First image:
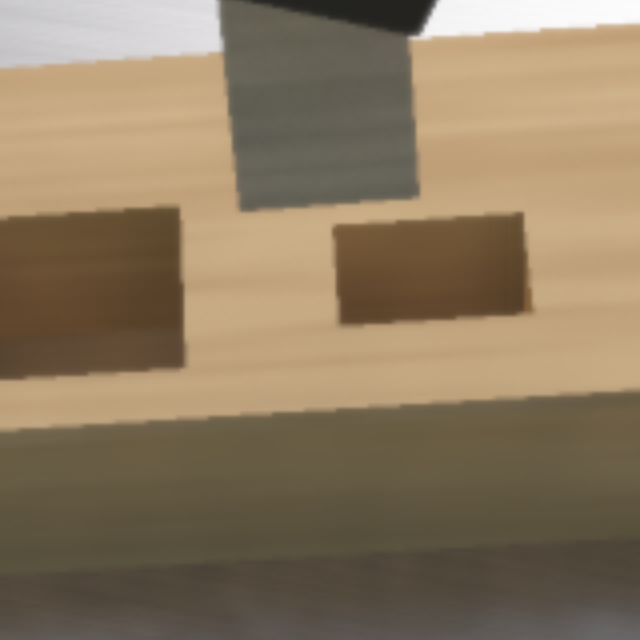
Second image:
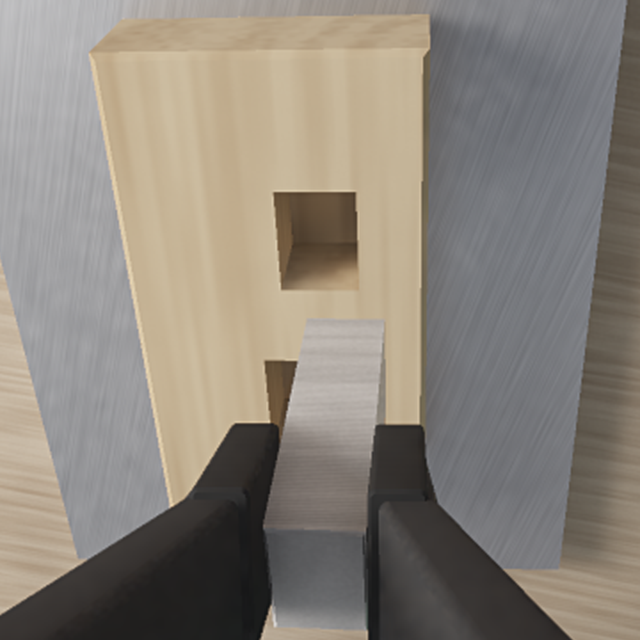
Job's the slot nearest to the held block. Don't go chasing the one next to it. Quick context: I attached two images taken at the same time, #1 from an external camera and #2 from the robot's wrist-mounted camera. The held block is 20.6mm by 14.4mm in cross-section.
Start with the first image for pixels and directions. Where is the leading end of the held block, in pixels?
[326, 164]

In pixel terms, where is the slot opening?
[431, 269]

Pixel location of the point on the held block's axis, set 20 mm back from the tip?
[316, 37]

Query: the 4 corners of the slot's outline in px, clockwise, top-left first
[332, 225], [523, 212], [533, 313], [338, 326]

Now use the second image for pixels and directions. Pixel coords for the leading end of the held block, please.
[347, 362]

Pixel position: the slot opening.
[317, 242]

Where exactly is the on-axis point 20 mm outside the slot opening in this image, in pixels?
[307, 291]

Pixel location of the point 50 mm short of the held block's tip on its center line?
[320, 560]

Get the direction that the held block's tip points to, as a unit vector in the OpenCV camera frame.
[0.08, -0.54, 0.84]

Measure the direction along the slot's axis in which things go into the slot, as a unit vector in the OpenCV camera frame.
[0.06, -0.53, 0.85]

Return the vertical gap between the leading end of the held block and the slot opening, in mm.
26.7 mm

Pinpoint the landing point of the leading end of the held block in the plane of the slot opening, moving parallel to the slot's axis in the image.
[355, 291]

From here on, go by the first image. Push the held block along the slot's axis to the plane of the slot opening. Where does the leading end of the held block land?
[336, 322]

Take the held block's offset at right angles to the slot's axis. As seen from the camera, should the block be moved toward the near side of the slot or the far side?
far
